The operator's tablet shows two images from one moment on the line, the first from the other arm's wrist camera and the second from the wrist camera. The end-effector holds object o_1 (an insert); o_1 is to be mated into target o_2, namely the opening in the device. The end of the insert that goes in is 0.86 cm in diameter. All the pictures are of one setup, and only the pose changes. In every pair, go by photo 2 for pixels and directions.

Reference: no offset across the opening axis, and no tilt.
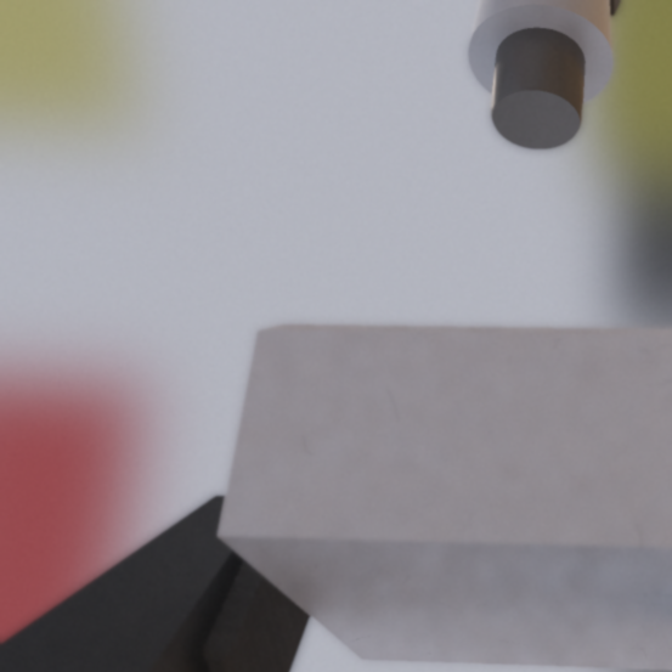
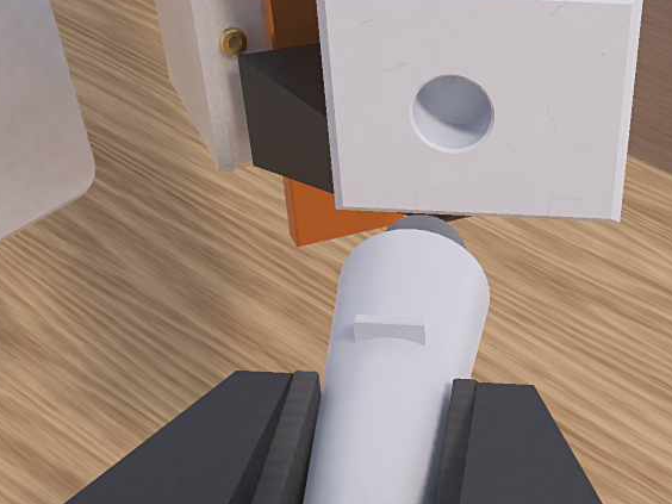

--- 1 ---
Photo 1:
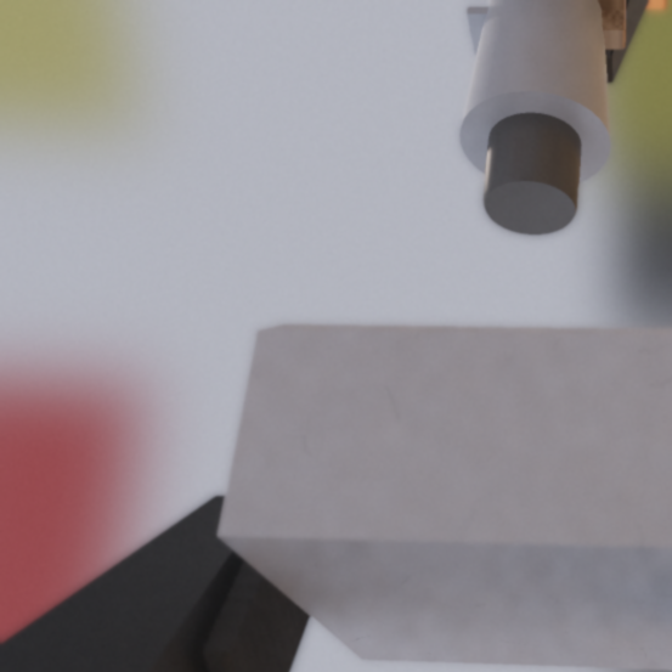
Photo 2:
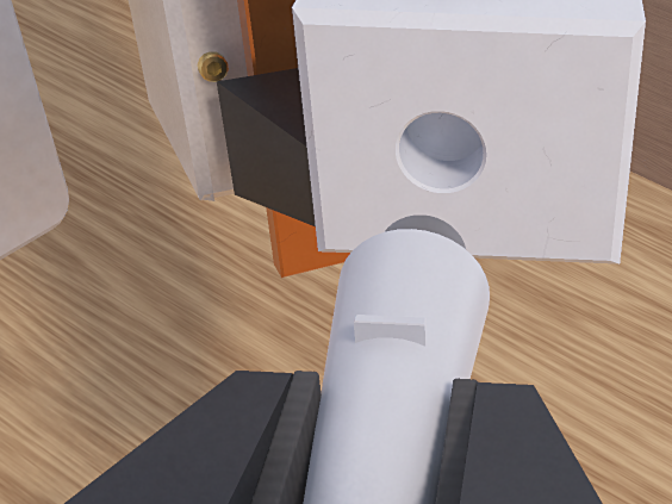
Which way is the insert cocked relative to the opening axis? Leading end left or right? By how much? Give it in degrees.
0°
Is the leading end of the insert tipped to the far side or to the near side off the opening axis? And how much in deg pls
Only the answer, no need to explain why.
0°
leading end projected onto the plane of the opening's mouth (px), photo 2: (442, 153)

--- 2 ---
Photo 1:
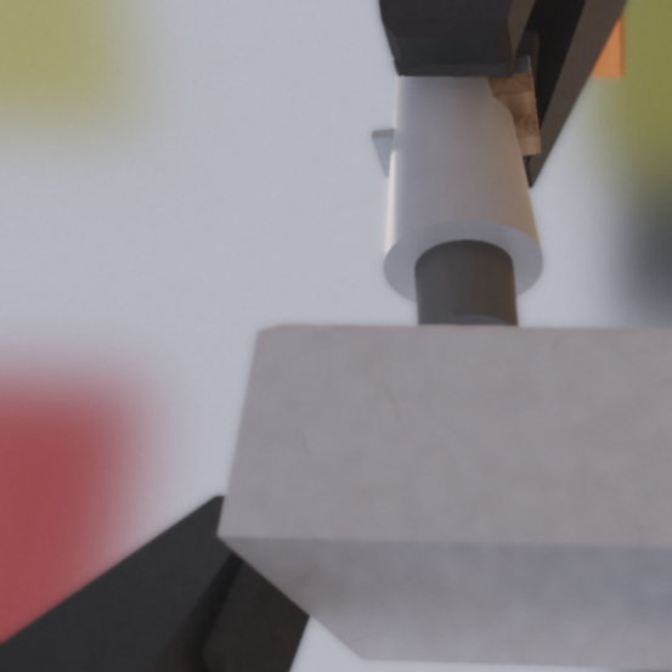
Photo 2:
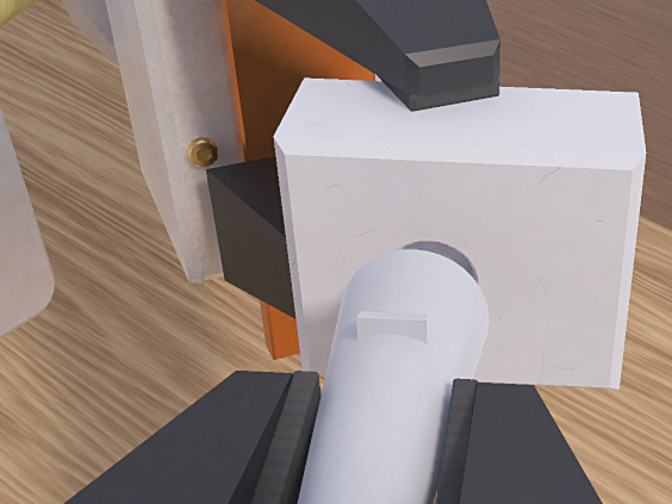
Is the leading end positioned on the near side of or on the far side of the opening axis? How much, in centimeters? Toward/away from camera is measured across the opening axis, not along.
near side, 0.42 cm
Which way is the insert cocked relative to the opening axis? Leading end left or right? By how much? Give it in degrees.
right, 1°
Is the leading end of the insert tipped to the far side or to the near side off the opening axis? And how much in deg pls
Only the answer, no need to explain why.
far side, 8°
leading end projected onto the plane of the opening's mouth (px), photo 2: (431, 248)
